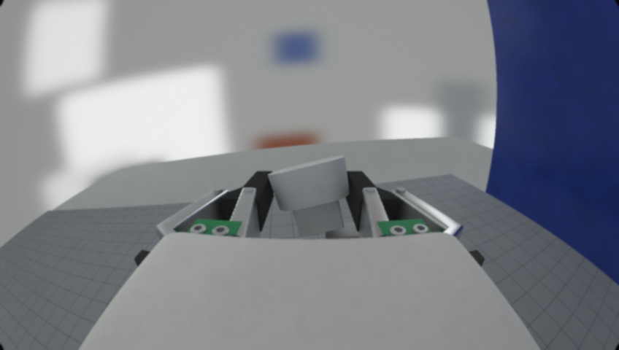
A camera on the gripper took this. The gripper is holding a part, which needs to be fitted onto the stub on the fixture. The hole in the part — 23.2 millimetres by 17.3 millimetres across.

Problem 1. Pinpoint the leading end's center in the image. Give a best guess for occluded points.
[321, 226]
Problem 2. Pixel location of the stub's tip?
[342, 229]
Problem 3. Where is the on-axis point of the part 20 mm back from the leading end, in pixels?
[313, 195]
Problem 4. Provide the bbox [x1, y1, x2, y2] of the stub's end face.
[324, 221, 362, 238]
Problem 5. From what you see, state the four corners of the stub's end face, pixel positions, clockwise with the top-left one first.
[324, 223], [357, 221], [362, 235], [325, 238]
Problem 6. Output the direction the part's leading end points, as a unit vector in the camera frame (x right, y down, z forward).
[0.23, 0.97, 0.11]
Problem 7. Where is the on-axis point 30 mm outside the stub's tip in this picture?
[342, 184]
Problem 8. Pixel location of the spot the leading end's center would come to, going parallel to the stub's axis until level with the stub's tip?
[321, 232]
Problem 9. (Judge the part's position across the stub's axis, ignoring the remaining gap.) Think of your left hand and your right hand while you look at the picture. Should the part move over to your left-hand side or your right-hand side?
It should move over to the right-hand side.
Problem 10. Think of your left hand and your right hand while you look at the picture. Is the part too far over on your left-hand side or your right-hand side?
It's too far over on the left-hand side.
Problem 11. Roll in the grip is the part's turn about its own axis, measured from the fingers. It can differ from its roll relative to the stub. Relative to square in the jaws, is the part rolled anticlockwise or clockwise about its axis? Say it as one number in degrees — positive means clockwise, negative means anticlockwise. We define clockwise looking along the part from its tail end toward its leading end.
2.0
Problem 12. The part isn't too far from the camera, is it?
No, it isn't.
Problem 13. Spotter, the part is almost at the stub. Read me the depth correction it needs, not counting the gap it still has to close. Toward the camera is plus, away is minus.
-3.0 mm
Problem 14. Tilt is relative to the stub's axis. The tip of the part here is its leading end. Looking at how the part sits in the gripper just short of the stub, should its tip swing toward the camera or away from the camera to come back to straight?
Its tip should swing 12.0° away from the camera.
